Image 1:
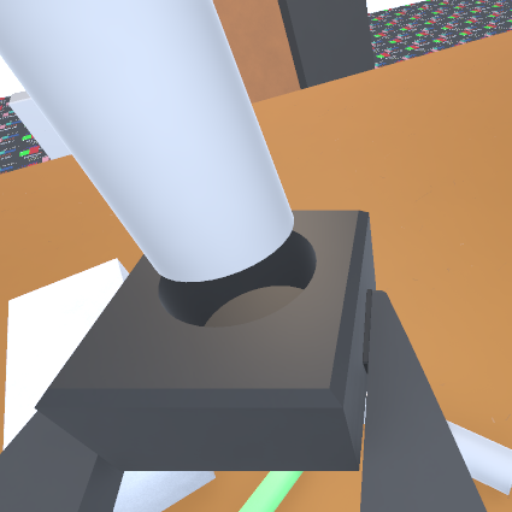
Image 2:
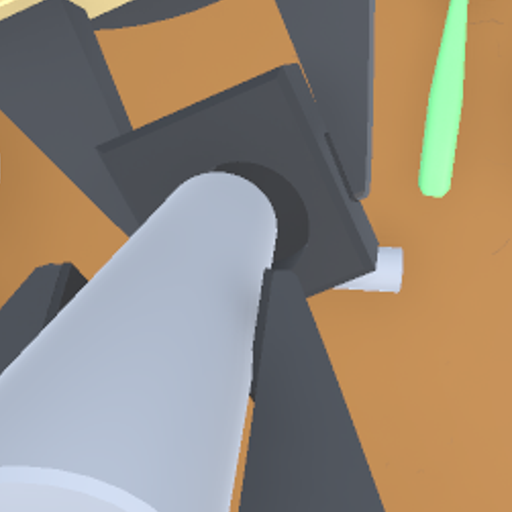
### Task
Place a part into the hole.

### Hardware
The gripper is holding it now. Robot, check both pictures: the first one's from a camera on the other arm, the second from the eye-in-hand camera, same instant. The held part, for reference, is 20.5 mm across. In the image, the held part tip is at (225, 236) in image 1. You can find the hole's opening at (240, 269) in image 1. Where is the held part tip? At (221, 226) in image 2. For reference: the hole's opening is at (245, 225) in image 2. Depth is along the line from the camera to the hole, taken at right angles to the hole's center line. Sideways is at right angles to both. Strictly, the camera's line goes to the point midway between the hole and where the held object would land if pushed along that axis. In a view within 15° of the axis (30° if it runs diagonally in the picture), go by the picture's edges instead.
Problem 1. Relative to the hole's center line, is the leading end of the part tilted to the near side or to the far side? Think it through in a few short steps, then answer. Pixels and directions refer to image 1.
Leading end at (225, 236)
20 mm back along its center line: (149, 92)
If it were straight, that would be at (165, 93)
The difference has a component of 5.8 px to the far side
At about 3.01 px/mm, that's 5.8 / 3.01 = 1.9 mm
Its rear end leans asin(1.9 / 20) = 5° that way, so its leading end points to the near side
=> near side
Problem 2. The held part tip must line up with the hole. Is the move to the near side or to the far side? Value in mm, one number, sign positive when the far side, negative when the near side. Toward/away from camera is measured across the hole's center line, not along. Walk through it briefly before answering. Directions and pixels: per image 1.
Image 1: leading end at (225, 236), hole at (240, 269)
Image 2: leading end at (221, 226), hole at (245, 225)
Let g be the gap along the axis, d the offset away from image 1's camera, and s the offset to the right in image 1
s ≈ -0.1 mm
In image 1 it looks 5.3 mm out along the axis: 0.79 g + 0.62 d = 5.3
In image 2 it looks -3.2 mm across the axis (right is positive): 1.0 d + 0.09 s = -3.2
Solving: g = 9.2 mm, d = -3.2 mm
=> +3.2
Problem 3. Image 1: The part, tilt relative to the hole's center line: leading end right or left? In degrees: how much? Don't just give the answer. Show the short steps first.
Leading end at (225, 236)
20 mm back along its center line: (149, 92)
If it were straight, that would be at (165, 93)
The difference has a component of 15.6 px left
At about 9.7 px/mm, that's 15.6 / 9.7 = 1.6 mm
Its rear end leans asin(1.6 / 20) = 5° that way, so its leading end points right
=> 5° right
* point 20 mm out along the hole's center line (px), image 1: (193, 158)
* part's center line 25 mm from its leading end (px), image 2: (201, 266)
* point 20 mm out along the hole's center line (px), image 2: (220, 253)
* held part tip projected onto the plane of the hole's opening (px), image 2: (232, 215)
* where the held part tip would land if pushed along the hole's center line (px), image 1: (244, 280)
